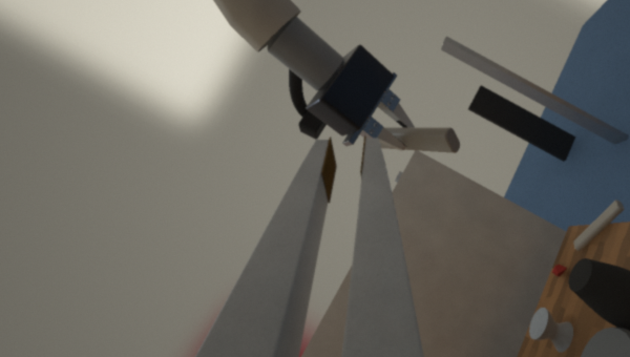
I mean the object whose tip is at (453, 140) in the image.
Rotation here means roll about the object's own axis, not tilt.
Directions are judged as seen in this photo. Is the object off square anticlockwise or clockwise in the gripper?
Clockwise
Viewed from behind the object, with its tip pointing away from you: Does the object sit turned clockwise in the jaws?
No
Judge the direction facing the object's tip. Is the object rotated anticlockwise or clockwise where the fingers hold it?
Clockwise
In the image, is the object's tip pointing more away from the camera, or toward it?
Toward
